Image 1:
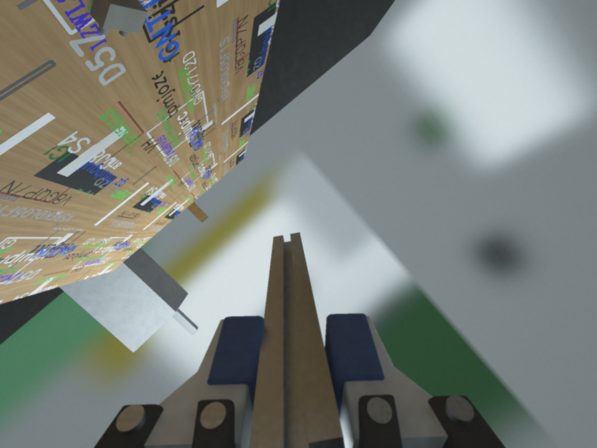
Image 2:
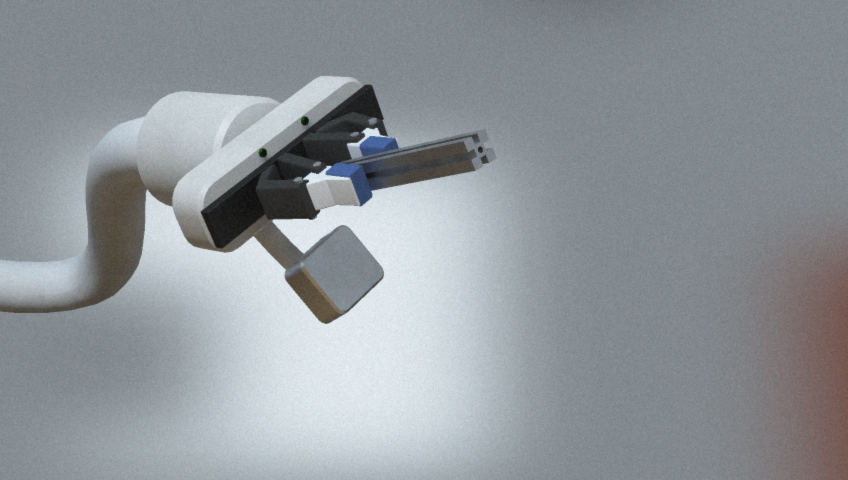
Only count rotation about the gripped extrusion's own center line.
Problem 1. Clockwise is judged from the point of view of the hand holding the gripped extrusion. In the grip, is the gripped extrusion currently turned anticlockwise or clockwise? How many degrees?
anticlockwise, 8°
